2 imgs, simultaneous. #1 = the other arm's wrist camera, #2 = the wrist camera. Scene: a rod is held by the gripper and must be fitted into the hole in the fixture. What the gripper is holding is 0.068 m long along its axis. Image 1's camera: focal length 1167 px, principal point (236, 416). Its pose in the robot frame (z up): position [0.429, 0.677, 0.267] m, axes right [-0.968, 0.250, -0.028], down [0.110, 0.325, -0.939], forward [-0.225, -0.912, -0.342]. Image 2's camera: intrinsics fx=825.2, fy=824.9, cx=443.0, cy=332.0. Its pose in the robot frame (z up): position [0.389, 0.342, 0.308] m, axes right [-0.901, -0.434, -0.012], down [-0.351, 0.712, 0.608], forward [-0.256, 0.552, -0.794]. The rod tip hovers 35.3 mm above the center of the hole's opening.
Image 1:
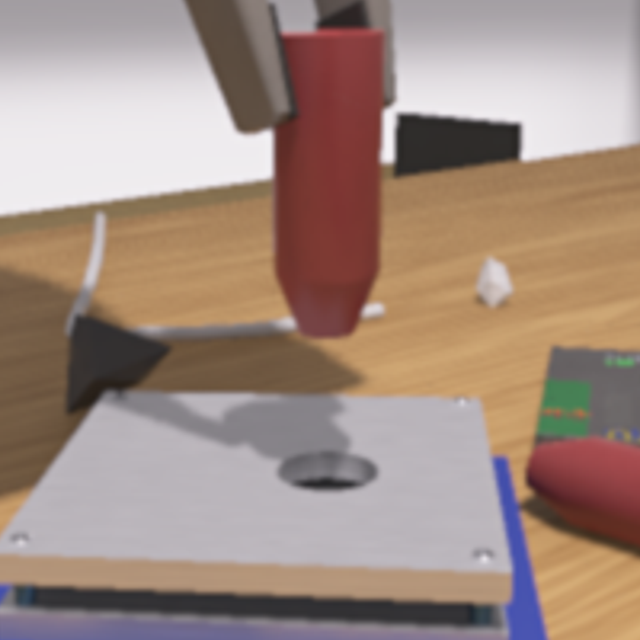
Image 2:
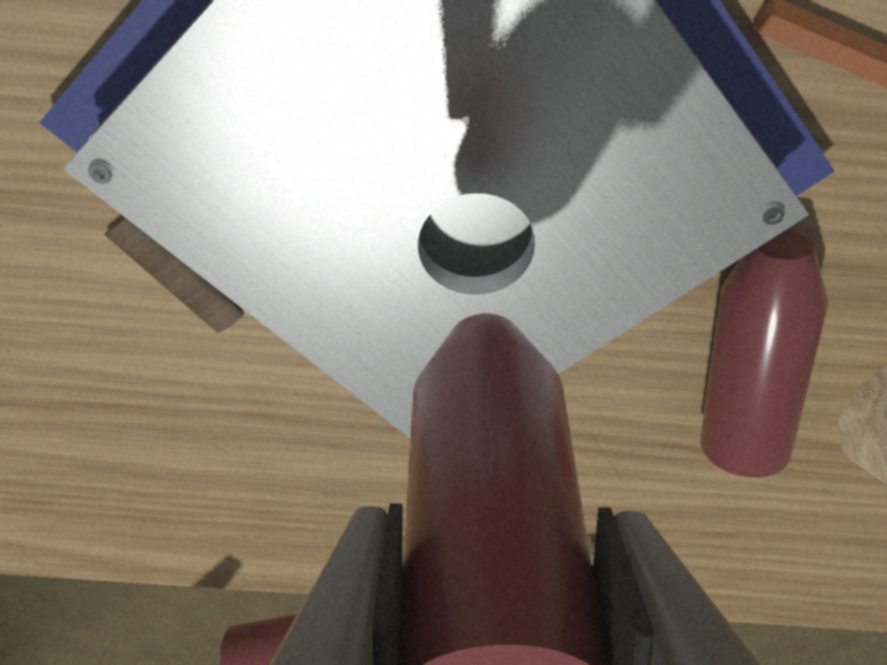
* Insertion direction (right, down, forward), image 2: [0.01, -0.61, 0.79]
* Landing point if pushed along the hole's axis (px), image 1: (326, 468)
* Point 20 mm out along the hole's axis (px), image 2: (478, 299)
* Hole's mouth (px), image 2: (476, 246)
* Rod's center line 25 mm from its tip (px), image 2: (490, 442)
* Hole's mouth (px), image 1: (327, 470)
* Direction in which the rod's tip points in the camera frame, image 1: [0.02, 0.94, 0.34]
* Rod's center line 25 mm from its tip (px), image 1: (326, 226)
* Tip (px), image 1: (326, 331)
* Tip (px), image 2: (485, 343)
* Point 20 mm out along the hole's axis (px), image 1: (327, 394)
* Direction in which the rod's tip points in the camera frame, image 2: [0.01, -0.61, 0.79]

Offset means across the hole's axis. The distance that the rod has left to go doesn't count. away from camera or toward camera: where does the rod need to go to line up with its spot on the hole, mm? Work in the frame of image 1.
toward camera, 1 mm

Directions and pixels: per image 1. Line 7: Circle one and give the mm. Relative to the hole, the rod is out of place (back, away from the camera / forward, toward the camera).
Back, away from the camera, 1 mm
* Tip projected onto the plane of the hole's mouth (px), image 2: (480, 241)
